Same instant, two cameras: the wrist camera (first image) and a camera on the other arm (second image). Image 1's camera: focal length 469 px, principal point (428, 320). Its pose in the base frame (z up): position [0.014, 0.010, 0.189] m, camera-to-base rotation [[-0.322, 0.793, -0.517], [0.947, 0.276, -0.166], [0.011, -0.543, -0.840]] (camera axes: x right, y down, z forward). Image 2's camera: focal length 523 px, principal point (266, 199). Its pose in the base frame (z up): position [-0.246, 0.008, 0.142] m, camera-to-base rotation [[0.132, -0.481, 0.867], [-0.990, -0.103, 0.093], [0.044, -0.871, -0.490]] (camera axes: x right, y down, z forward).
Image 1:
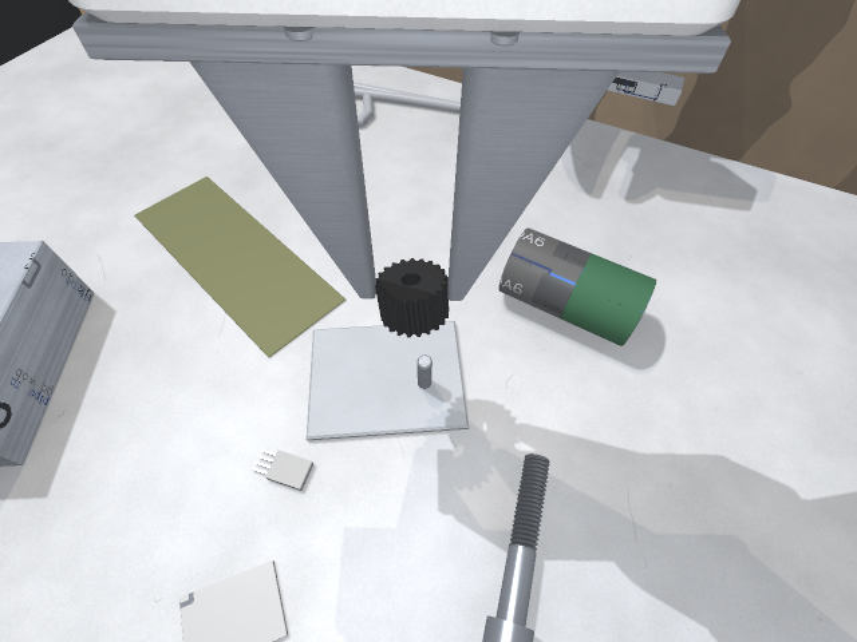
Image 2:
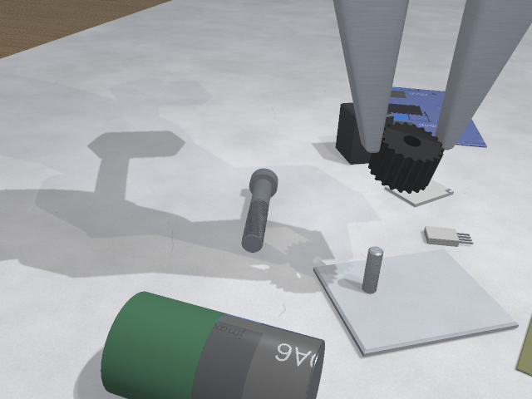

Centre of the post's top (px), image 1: (424, 361)
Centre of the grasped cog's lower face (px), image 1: (414, 313)
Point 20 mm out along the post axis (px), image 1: (424, 334)
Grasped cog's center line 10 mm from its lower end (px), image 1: (412, 290)
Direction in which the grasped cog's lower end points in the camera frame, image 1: [0.06, 0.73, 0.68]
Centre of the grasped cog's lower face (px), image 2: (398, 172)
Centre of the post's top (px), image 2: (376, 249)
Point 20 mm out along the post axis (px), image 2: (383, 206)
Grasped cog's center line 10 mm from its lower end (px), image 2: (407, 151)
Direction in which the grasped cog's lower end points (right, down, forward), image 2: [-0.16, 0.72, 0.67]
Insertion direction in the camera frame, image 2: [-0.04, 0.87, 0.49]
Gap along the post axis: 34 mm
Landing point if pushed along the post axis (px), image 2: (384, 248)
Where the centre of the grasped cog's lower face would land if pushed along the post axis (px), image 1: (416, 361)
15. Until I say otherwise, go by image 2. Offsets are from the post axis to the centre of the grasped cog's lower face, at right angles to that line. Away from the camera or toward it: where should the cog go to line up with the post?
Toward it
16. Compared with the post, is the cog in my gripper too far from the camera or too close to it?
It's too far from the camera.
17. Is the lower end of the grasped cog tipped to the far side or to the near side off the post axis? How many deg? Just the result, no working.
11° to the far side
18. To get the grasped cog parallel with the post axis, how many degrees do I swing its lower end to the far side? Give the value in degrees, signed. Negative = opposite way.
-11
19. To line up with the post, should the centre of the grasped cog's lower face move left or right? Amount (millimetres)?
3 mm left
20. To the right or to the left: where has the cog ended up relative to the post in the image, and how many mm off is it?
To the right, 3 mm
